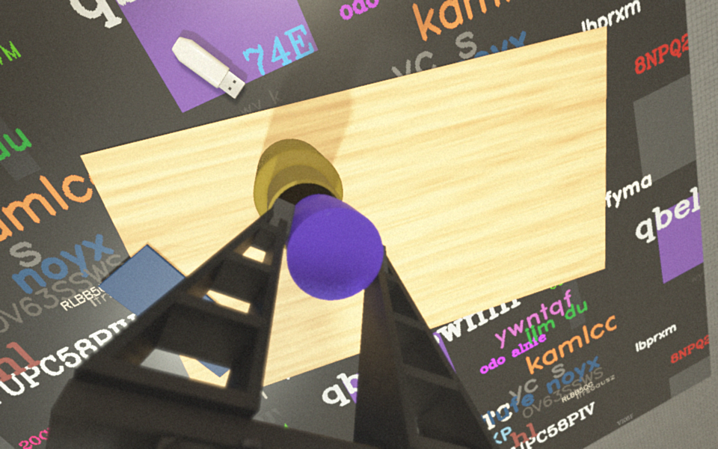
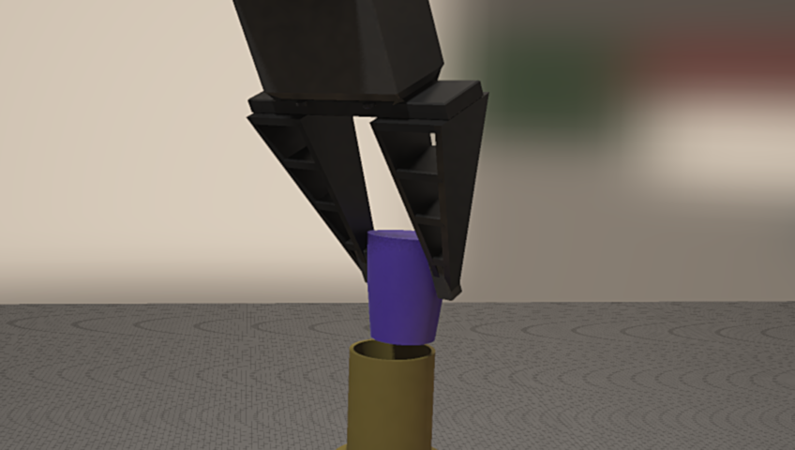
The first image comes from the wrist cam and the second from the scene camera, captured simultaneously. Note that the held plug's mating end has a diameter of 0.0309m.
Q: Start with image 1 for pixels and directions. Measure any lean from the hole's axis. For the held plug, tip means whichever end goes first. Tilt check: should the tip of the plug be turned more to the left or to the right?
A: right
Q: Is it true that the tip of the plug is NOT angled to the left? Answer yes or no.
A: no
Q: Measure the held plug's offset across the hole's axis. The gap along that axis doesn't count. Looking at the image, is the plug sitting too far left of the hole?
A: No
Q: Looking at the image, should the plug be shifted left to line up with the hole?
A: Yes
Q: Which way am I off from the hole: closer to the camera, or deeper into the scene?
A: Deeper into the scene.
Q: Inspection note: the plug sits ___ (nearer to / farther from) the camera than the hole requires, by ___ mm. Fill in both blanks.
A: Farther from, 2 mm
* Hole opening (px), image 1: [307, 218]
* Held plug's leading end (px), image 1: [318, 223]
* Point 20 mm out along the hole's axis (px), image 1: [312, 232]
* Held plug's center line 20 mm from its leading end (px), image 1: [326, 237]
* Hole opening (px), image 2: [392, 349]
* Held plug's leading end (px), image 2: [402, 337]
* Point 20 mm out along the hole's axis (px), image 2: [394, 300]
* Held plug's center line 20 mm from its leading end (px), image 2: [405, 287]
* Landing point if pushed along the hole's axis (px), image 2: [402, 350]
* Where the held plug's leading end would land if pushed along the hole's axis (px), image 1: [317, 220]
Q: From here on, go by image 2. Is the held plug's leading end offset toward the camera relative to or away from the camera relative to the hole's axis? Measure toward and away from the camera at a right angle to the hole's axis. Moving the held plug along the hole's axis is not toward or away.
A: Toward
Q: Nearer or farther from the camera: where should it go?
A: farther
